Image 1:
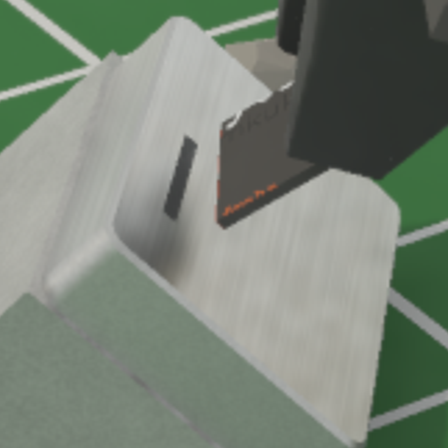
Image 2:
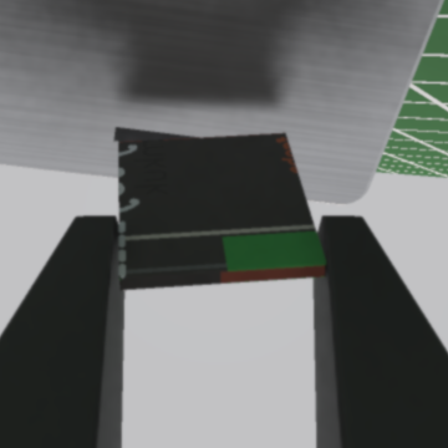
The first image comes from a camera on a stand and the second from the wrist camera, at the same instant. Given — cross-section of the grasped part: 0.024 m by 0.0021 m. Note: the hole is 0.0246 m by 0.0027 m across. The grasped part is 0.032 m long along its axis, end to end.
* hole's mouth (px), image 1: x=180, y=177
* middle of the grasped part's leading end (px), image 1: x=221, y=176
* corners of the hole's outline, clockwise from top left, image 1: x=185, y=133, x=198, y=144, x=176, y=222, x=162, y=211
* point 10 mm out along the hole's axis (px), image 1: x=225, y=137
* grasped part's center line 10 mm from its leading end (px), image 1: x=274, y=145
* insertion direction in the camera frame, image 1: [-0.71, 0.63, 0.32]
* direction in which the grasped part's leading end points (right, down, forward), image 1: [-0.83, 0.49, 0.29]
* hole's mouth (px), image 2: x=196, y=144
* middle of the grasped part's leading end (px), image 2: x=202, y=143
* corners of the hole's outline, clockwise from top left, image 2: x=115, y=126, x=278, y=147, x=274, y=160, x=113, y=140
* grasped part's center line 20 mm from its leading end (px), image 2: x=214, y=220
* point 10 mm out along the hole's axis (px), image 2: x=197, y=188
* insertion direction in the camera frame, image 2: [-0.03, -0.70, 0.72]
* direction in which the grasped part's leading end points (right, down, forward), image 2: [-0.09, -0.56, 0.82]
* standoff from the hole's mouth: 4.7 mm
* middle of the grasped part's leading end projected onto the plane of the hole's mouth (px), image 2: x=201, y=122
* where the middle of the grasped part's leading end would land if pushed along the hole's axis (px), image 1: x=200, y=194

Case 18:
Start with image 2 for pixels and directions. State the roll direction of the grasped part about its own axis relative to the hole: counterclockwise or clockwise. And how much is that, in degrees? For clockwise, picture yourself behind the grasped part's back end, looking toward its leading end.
11 deg counterclockwise

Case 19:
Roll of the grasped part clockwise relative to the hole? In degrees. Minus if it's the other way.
-11

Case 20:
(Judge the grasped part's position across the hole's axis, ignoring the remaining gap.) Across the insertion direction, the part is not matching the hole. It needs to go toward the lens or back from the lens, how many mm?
Back from the lens, 4.0 mm.

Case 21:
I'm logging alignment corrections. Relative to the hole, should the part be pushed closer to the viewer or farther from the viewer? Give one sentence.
It should be pushed farther from the viewer.

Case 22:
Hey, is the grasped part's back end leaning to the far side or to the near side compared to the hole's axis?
near side

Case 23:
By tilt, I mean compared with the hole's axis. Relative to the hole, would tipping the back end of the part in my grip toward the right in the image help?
No

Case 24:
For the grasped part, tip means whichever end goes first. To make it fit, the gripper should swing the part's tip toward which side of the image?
Right

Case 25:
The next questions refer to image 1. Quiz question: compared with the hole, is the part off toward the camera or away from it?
Away from it
